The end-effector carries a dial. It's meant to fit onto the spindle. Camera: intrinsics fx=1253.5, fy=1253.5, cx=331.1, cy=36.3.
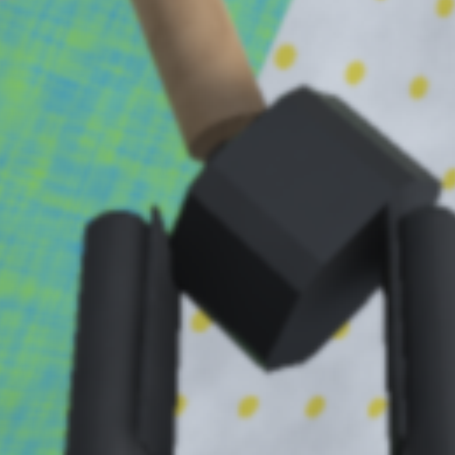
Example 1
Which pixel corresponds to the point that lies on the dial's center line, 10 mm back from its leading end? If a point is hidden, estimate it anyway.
(329, 251)
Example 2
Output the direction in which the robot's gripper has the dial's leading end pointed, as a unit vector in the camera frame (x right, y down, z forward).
[-0.73, -0.59, 0.36]
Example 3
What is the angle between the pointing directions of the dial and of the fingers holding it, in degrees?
45.9°
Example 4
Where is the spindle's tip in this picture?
(235, 149)
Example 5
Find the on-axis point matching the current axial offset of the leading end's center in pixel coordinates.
(253, 195)
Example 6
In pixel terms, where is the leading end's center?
(249, 180)
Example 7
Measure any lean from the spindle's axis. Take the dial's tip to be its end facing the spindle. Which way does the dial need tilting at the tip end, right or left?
Right
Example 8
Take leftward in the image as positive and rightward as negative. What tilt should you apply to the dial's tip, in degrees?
-24.9°
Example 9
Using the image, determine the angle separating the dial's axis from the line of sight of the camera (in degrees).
70.5°
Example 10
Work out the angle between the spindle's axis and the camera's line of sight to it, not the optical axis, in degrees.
64.9°
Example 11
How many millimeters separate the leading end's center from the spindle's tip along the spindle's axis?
5.0 mm
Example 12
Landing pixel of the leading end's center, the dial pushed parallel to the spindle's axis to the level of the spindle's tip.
(231, 134)
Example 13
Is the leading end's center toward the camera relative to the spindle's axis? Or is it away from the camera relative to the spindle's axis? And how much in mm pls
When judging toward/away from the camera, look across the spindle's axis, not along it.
Toward, 3.6 mm
